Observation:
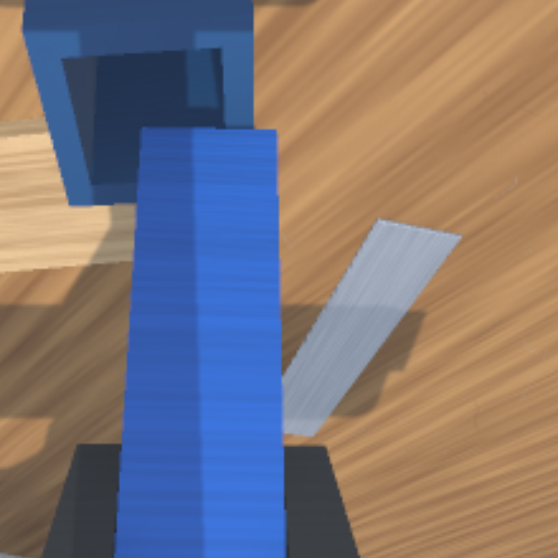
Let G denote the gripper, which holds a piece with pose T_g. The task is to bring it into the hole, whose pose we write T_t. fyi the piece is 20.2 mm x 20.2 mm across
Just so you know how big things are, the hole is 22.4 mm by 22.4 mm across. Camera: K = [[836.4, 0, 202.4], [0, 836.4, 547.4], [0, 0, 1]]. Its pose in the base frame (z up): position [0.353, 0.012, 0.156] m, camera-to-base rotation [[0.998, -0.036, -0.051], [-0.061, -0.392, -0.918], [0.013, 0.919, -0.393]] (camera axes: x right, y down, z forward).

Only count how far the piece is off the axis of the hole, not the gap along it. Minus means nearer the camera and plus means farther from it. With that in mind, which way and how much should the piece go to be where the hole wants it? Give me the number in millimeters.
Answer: -9.2 mm
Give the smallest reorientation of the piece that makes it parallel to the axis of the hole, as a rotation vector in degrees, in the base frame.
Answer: [-1, 2, 0]
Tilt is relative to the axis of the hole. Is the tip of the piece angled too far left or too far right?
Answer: Too far right
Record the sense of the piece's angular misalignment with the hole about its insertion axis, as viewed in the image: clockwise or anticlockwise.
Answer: clockwise
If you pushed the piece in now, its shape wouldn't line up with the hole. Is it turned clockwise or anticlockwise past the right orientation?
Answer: It's turned clockwise past it.
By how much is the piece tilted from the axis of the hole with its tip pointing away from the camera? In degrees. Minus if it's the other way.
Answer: -1
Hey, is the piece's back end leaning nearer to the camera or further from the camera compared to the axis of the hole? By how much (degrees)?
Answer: further, 1 deg
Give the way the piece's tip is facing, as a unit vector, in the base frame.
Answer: [0.03, 0.02, -1.00]
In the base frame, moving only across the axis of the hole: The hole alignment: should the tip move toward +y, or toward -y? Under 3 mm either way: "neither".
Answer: +y
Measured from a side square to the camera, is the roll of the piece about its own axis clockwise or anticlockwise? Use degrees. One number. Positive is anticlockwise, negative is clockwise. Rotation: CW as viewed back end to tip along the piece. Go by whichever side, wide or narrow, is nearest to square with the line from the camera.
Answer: 0
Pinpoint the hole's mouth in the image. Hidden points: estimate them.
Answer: (150, 122)
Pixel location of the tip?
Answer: (208, 181)
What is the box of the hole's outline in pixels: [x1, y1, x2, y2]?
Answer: [60, 47, 227, 185]
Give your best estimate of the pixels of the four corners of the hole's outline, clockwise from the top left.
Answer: (60, 58), (221, 47), (227, 177), (90, 185)
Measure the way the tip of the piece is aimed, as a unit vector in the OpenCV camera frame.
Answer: [0.02, -0.93, 0.38]
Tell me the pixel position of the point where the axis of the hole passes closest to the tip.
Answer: (150, 132)
